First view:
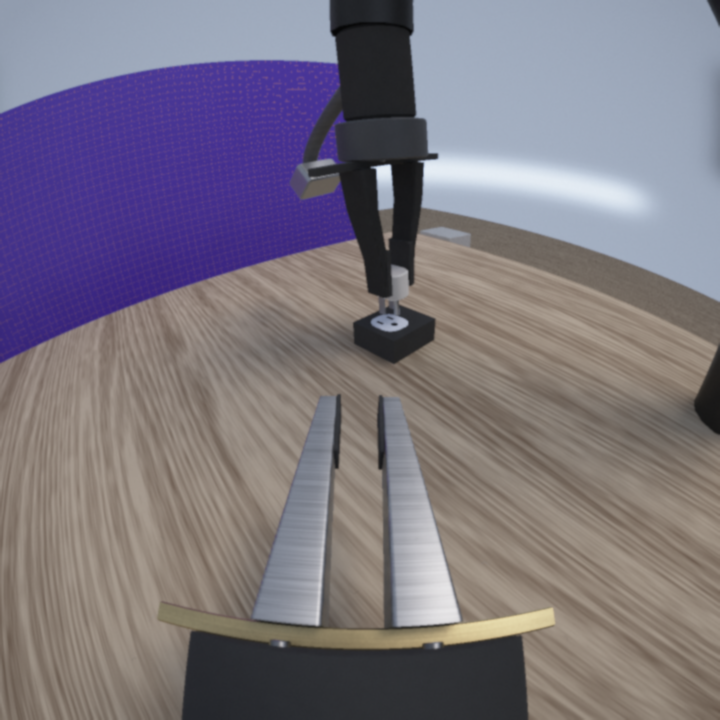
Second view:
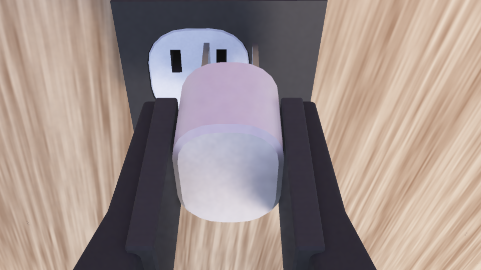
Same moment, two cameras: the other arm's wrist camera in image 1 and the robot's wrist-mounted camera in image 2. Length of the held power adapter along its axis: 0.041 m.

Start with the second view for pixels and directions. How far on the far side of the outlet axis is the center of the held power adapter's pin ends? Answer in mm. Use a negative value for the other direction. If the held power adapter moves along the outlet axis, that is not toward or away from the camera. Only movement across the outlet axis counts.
-5.3
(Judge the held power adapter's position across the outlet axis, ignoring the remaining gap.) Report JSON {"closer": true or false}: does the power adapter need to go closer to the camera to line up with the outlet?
{"closer": false}
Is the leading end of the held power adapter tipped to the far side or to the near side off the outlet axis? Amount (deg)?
0.3 degrees to the far side
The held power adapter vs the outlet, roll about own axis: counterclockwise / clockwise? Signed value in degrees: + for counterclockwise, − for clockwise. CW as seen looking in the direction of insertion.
1.5
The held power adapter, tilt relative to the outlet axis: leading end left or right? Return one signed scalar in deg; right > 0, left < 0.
3.5
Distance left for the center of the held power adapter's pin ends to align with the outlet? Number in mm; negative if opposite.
9.0
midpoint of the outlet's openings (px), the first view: [389, 322]
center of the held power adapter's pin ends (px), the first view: [391, 312]
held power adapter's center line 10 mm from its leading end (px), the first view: [391, 302]
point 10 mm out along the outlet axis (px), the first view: [389, 311]
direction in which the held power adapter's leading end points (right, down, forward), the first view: [0.09, 0.81, 0.58]
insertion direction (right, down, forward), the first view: [0.04, 0.84, 0.55]
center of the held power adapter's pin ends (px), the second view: [231, 67]
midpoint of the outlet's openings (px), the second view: [199, 75]
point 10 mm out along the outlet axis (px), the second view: [199, 97]
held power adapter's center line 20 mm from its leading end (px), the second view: [230, 115]
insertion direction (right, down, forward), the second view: [-0.06, -0.69, 0.72]
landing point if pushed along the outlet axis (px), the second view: [230, 59]
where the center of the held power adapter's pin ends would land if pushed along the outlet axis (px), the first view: [391, 316]
